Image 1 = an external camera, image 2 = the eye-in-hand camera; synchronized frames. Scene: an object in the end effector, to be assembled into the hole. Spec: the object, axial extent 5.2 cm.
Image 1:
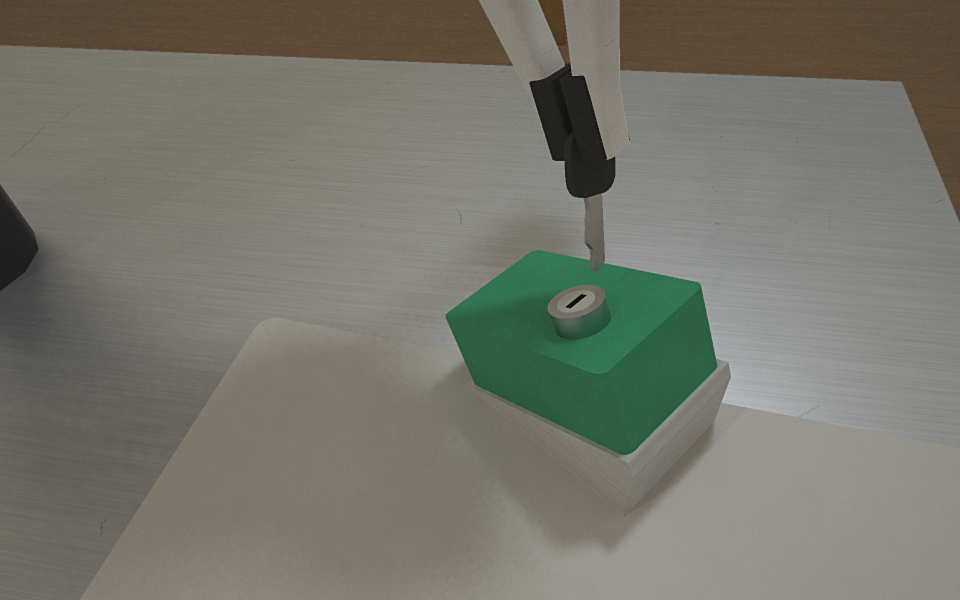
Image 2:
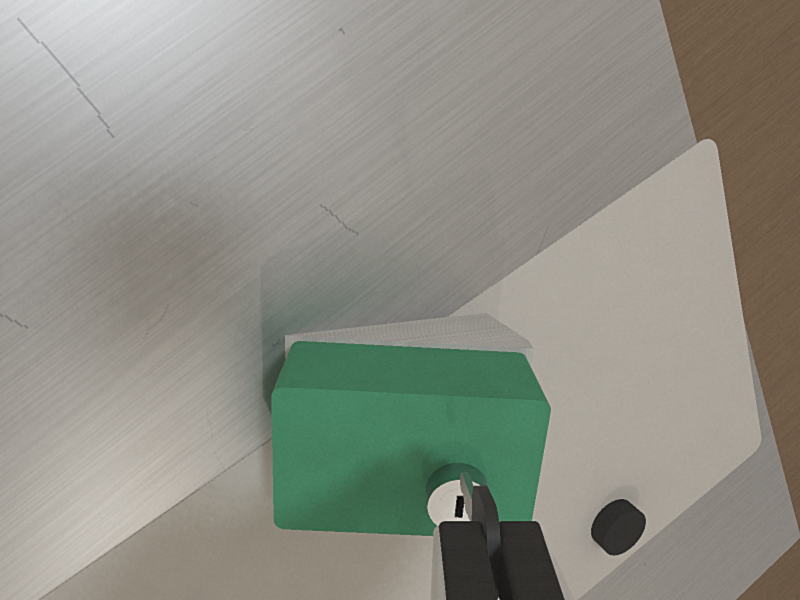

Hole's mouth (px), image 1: [575, 301]
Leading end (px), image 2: [463, 481]

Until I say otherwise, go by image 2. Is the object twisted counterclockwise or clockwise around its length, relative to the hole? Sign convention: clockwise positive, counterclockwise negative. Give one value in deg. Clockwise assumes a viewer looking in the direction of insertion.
-3.3
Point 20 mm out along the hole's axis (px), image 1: [561, 254]

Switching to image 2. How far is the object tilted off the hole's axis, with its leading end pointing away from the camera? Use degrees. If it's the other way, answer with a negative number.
16.4

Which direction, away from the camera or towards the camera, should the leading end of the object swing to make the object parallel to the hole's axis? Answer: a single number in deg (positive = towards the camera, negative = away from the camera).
16.4
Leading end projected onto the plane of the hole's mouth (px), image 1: [599, 281]

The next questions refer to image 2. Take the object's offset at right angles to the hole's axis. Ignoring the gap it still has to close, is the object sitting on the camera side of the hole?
Yes

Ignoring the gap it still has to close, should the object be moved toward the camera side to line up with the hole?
No
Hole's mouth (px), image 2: [459, 506]
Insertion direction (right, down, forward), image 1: [0.33, 0.81, 0.48]
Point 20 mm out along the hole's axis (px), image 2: [466, 550]
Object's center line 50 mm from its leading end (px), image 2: [492, 559]
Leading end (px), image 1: [595, 270]
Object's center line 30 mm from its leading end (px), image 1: [591, 190]
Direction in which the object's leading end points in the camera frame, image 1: [0.11, 0.93, 0.34]

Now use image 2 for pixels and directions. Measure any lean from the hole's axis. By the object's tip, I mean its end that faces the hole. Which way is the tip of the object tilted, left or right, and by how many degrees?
Left, 3.8 degrees
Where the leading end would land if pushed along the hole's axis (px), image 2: [461, 472]

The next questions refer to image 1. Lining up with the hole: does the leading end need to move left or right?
Left

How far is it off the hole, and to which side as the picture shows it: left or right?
10.2 mm to the right
